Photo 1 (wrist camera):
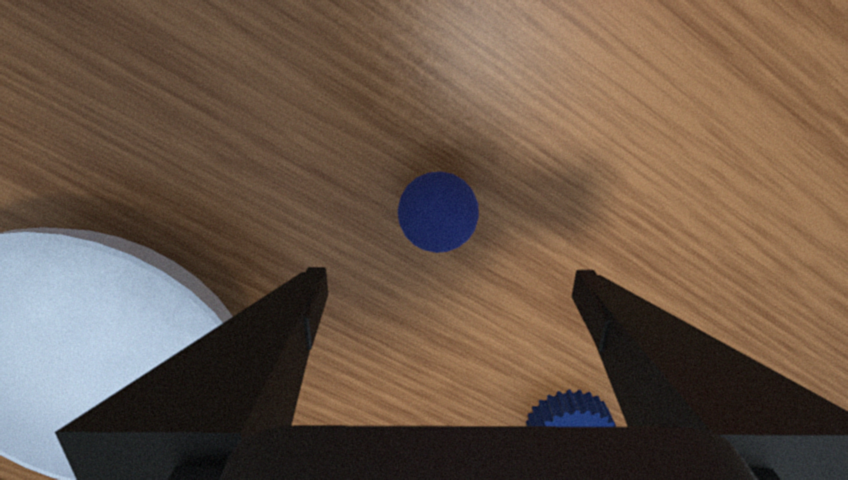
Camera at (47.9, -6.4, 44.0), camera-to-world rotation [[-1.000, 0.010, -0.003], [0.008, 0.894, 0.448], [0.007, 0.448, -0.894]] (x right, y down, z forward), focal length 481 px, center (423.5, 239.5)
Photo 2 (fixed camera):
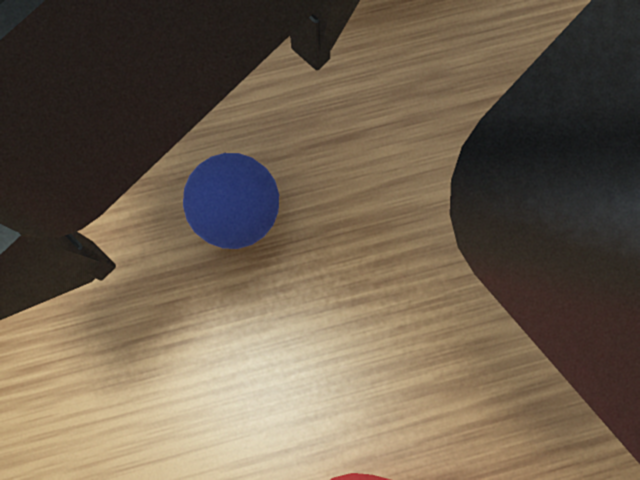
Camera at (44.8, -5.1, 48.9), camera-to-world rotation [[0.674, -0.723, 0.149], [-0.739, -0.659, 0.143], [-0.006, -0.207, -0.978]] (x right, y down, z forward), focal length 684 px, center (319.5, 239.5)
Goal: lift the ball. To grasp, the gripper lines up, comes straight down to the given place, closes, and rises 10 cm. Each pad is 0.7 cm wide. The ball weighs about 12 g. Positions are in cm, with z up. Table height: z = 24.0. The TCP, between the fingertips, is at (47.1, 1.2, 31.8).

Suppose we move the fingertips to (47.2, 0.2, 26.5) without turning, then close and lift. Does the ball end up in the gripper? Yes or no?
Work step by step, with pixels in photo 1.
Open fingertips: (346, 186) and (535, 188)
Their height above the table: 2.5 cm
Way in: clear.
The fingers overlap it by 0.5 cm from their tips.
They meet a corner or a slope.
That's too steep for friction to hold.
Answer: No

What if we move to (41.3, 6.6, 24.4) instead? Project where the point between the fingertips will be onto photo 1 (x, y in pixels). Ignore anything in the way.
(558, 296)

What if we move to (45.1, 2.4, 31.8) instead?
(513, 316)
